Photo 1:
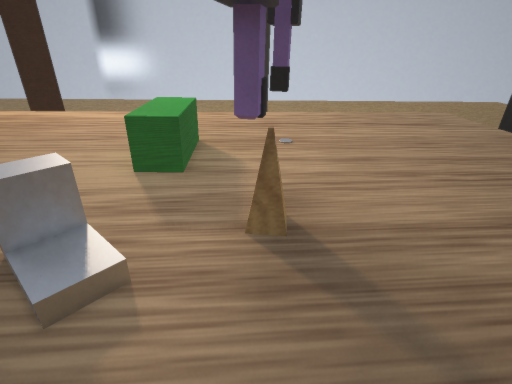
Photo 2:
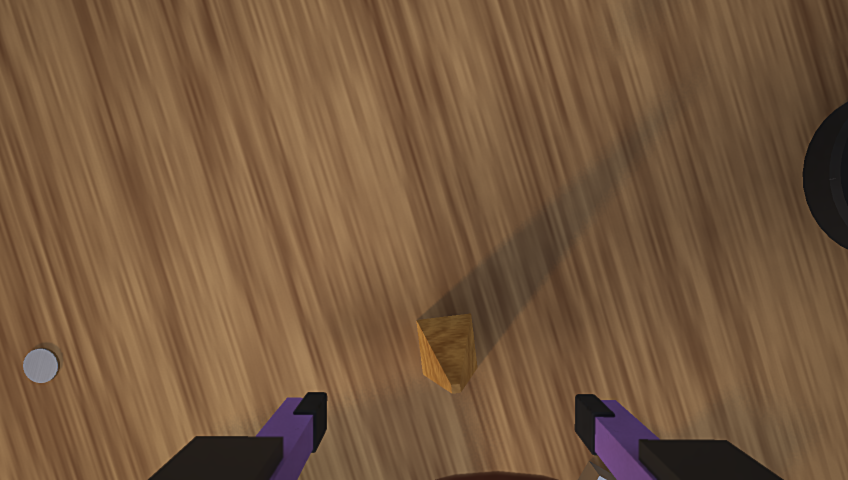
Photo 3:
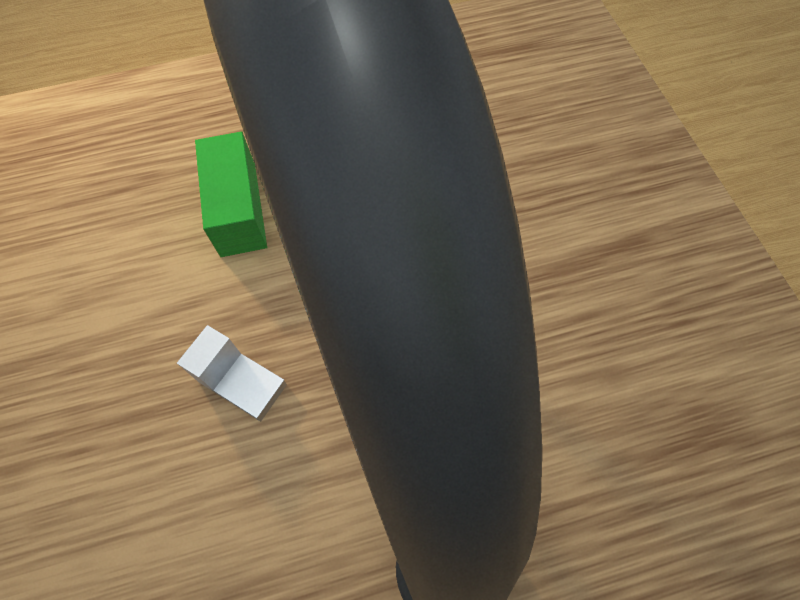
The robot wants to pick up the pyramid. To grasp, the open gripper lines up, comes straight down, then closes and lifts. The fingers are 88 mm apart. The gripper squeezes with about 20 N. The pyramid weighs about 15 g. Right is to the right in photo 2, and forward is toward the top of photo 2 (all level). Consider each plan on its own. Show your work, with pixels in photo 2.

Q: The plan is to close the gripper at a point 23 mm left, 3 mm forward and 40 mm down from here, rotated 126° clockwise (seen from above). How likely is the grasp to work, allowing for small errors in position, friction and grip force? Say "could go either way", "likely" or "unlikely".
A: Open fingertips: (333, 452) and (451, 290)
Their height above the table: 50 mm
Way in: clear.
Between the pads: nothing. They close 7 mm to the side of it.
Answer: unlikely

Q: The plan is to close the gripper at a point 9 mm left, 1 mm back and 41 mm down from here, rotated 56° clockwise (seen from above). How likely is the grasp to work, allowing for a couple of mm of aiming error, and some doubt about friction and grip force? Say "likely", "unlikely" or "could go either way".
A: Open fingertips: (370, 295) and (479, 460)
Their height above the table: 48 mm
Way in: clear.
The fingers overlap it by 6 mm from their tips.
They meet a corner or a slope.
That's too steep for friction to hold.
Answer: unlikely

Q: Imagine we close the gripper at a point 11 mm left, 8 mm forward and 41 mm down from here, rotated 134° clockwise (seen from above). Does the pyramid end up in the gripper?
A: Open fingertips: (351, 429) and (491, 288)
Their height above the table: 49 mm
Way in: clear.
The fingers overlap it by 4 mm from their tips.
They only catch its edge, so the first finger pushes it aside.
Answer: No
